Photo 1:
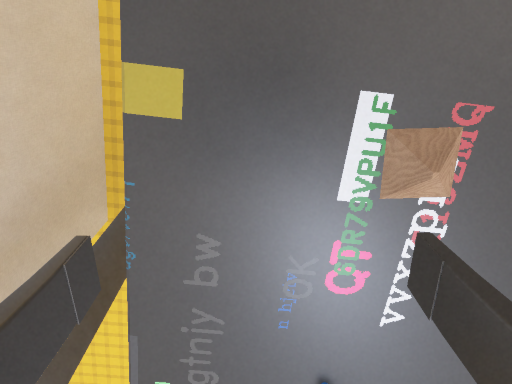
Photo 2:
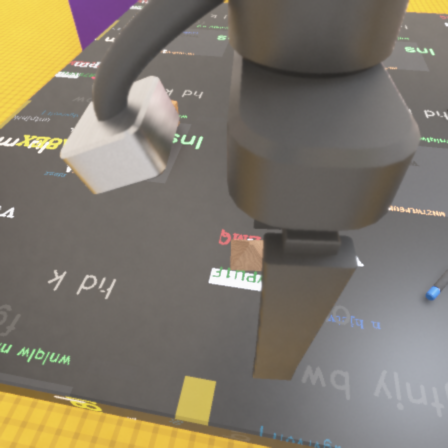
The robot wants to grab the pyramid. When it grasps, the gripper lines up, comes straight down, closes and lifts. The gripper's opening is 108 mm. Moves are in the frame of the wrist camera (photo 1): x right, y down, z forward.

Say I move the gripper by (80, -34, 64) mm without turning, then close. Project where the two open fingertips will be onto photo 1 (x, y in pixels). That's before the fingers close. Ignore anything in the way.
(304, 173) and (511, 172)

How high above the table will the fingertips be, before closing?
4 mm

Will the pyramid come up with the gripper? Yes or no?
No
